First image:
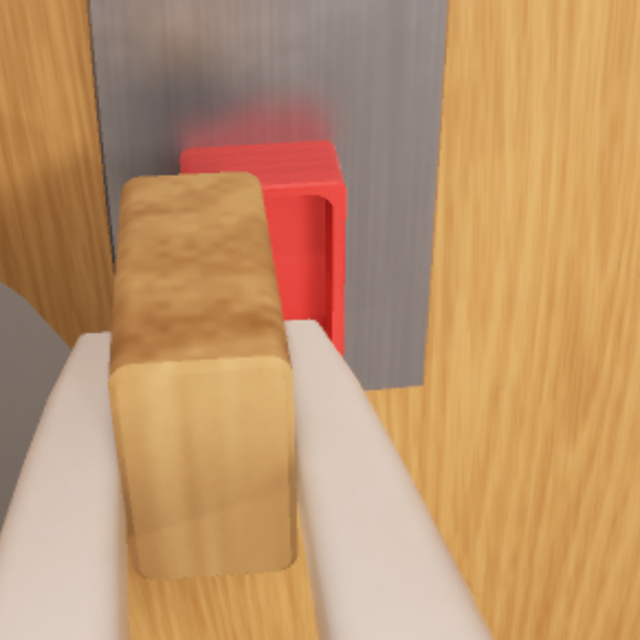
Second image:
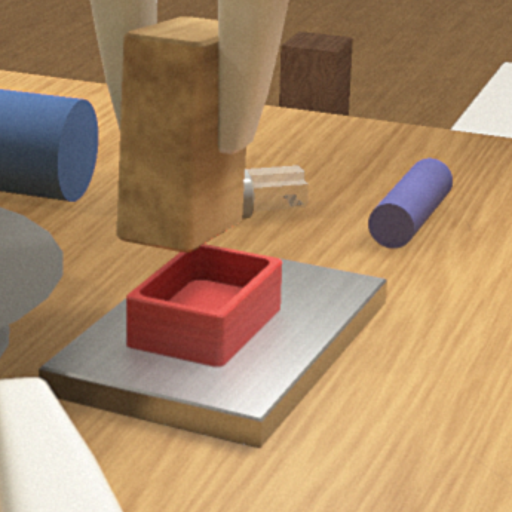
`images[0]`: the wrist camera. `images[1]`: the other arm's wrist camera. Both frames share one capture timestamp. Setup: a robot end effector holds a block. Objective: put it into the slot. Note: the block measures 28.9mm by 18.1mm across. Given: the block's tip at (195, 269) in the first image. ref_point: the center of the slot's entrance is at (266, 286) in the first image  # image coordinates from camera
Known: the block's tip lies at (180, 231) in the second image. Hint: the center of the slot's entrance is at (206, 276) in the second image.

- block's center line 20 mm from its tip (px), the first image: (200, 352)
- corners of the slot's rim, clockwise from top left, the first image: (194, 202), (333, 193), (332, 361), (206, 370)
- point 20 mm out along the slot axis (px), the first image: (280, 378)
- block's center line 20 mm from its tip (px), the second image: (184, 141)
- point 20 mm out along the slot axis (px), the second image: (207, 188)
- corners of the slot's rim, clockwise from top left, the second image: (134, 294), (195, 244), (274, 259), (217, 312)
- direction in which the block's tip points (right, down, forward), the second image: [-0.05, 0.95, 0.30]
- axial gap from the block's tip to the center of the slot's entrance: 6 mm
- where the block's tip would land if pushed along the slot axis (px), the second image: (180, 255)
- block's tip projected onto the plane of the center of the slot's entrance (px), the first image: (194, 245)
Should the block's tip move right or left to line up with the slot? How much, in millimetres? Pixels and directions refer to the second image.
right, 6 mm
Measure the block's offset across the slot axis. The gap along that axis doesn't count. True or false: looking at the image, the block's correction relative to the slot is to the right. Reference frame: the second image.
True
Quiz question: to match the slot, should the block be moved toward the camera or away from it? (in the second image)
Toward it
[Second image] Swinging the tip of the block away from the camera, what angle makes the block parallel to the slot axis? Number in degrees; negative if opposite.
+5.5
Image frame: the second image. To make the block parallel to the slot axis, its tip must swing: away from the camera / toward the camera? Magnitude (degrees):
away, 5.5°
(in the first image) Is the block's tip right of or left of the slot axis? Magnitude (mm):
left, 9 mm
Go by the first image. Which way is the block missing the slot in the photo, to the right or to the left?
It's missing it to the left.
